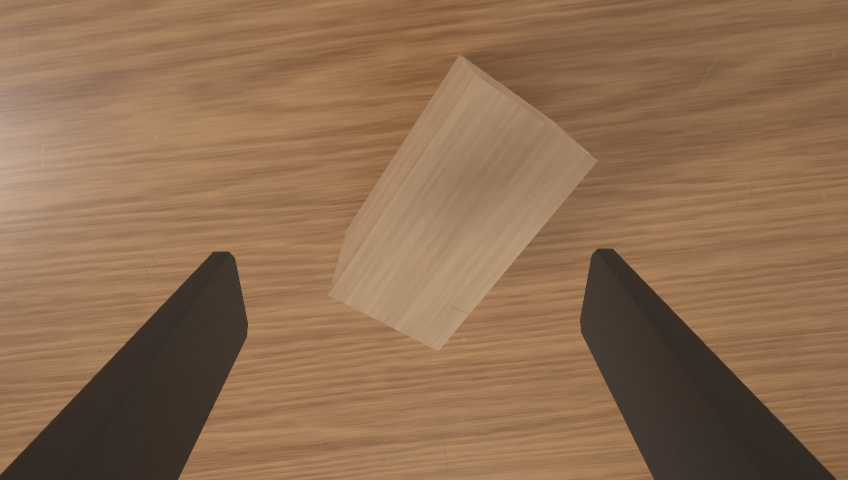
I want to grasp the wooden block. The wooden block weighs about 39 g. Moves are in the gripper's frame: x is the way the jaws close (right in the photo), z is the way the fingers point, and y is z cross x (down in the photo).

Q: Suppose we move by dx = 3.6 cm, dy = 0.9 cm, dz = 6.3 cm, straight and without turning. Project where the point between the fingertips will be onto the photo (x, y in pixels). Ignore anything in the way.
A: (535, 199)

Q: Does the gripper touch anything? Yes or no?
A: Yes
